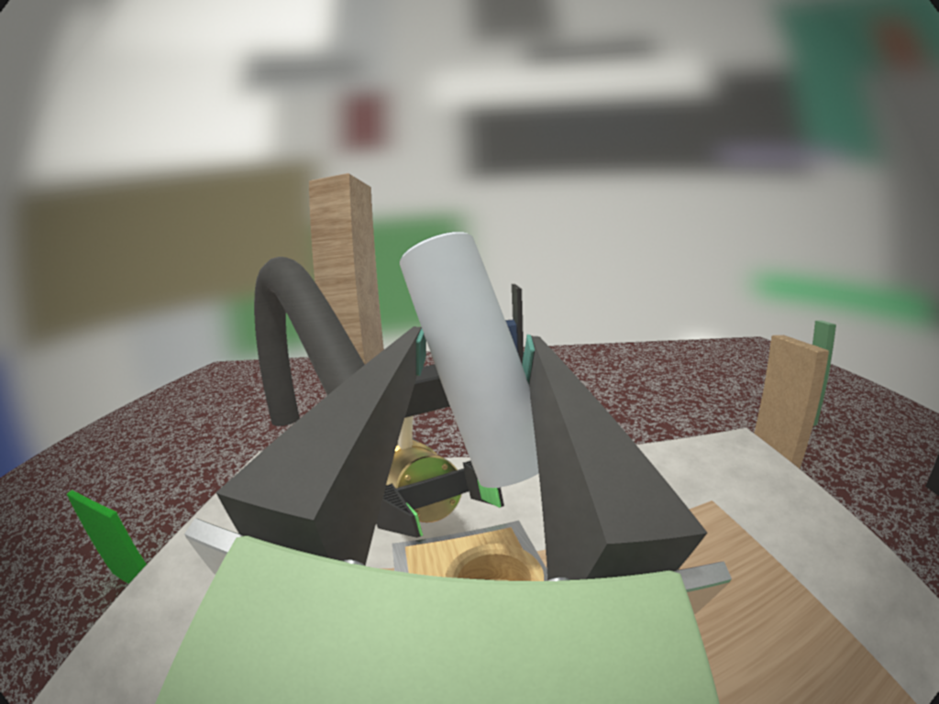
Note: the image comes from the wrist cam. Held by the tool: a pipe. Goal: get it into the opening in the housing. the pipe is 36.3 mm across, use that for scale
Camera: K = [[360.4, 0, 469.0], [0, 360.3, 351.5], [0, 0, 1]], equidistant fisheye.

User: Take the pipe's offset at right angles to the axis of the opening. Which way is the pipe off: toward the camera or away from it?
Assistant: Away from the camera, 18 mm.

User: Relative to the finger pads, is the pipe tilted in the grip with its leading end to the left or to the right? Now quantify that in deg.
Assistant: 25° right

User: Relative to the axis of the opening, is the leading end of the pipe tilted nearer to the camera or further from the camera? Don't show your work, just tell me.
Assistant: nearer

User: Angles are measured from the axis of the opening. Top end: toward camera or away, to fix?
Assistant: toward

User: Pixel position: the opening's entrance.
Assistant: [494, 576]

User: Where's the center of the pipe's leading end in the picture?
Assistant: [516, 469]

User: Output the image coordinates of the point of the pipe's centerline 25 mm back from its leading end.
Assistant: [498, 419]

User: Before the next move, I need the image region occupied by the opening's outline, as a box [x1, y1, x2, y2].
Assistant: [457, 551, 531, 605]

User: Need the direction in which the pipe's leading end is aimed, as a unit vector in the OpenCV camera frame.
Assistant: [0.34, 0.94, -0.03]

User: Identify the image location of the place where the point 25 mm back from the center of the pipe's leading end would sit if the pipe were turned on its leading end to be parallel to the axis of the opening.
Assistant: [516, 421]

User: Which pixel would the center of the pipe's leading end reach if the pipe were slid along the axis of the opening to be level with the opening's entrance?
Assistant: [515, 551]

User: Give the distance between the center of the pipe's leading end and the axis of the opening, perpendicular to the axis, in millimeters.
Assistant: 21
